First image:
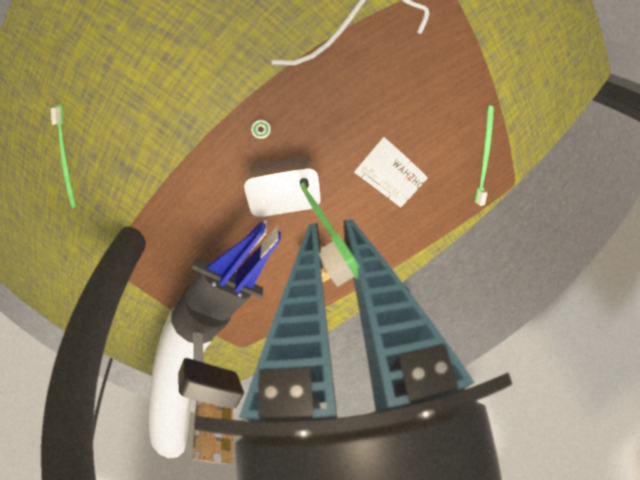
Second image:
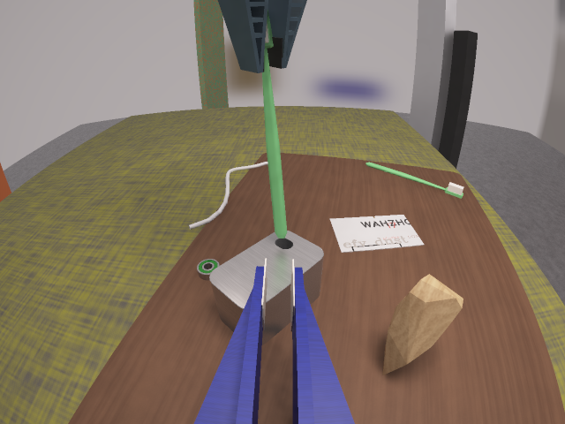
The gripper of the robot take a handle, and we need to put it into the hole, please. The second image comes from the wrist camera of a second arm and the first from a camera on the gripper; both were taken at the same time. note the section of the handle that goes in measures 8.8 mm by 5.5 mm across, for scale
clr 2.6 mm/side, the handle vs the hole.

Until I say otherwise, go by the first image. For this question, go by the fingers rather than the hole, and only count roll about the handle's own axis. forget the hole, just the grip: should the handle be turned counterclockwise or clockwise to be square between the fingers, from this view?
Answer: clockwise

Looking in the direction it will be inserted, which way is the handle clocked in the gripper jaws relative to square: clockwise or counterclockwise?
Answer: Counterclockwise

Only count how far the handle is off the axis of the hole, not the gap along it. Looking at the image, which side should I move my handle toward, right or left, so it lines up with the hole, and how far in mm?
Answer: Right, 2 mm

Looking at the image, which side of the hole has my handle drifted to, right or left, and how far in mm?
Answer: Left, 2 mm

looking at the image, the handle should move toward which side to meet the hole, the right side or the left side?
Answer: the right side

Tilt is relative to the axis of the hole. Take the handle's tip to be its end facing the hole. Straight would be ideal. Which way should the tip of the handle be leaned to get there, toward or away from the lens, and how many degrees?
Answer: Toward the lens, 11°

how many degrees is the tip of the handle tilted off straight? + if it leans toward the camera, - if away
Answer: -11°

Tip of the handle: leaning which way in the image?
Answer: Left

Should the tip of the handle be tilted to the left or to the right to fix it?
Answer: The tip should be tilted to the right.

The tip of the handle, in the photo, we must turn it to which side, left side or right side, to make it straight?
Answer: right

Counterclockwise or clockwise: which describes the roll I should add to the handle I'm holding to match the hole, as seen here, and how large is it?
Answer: Clockwise, 23°.

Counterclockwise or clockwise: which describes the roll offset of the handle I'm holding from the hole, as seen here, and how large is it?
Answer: Counterclockwise, 23°.

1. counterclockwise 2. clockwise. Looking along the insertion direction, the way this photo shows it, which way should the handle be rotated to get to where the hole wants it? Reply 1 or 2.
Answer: 2
